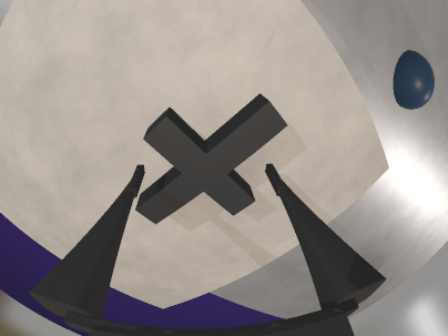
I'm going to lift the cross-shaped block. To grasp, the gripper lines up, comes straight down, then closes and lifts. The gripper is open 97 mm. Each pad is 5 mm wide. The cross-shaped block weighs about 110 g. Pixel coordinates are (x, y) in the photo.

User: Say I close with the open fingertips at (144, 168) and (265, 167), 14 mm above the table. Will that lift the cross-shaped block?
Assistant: Yes
